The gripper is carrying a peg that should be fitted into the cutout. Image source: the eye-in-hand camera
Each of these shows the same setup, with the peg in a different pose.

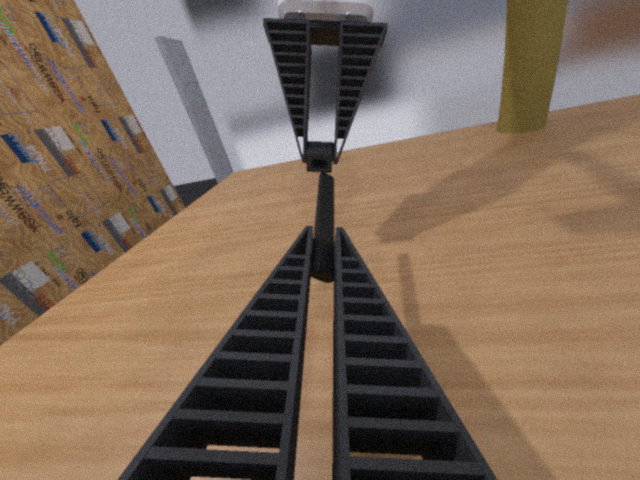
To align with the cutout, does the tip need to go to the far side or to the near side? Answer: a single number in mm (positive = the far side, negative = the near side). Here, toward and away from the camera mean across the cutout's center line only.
-1.9
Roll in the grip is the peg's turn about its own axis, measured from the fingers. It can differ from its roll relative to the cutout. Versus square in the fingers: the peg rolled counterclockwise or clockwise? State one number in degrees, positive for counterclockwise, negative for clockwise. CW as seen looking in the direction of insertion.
-29
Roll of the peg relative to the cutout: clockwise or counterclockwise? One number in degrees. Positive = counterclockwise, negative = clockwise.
-29
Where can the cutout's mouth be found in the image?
[319, 163]

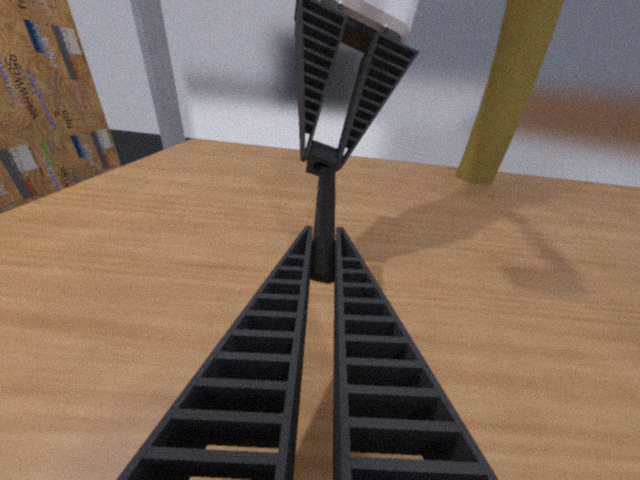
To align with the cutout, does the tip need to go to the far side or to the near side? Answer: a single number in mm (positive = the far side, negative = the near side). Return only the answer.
-0.8
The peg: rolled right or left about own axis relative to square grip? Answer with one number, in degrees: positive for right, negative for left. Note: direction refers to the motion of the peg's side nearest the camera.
16
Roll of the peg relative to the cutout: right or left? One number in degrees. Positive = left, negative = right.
2
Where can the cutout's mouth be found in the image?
[321, 167]
